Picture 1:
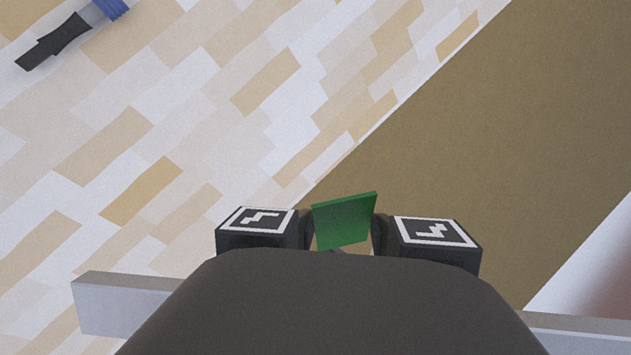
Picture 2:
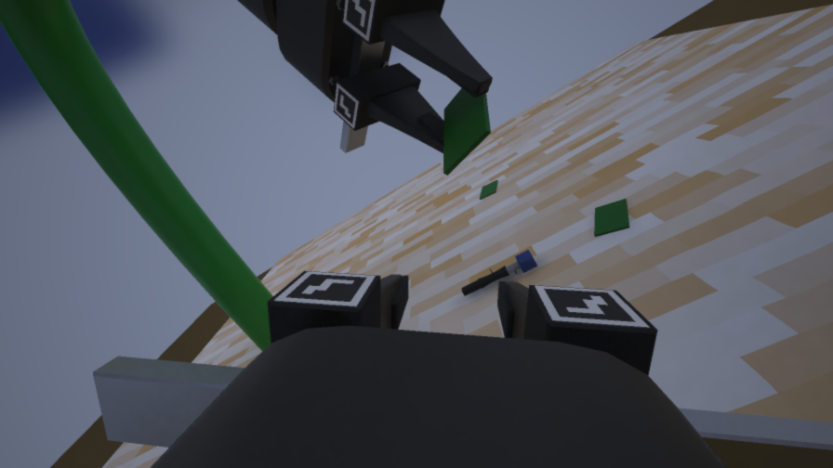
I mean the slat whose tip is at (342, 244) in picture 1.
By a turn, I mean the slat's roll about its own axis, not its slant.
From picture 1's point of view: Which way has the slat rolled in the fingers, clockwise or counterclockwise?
counterclockwise

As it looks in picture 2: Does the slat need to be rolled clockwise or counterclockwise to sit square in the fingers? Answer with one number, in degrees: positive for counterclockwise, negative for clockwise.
18.2

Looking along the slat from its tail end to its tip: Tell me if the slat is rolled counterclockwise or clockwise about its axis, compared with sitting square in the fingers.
counterclockwise
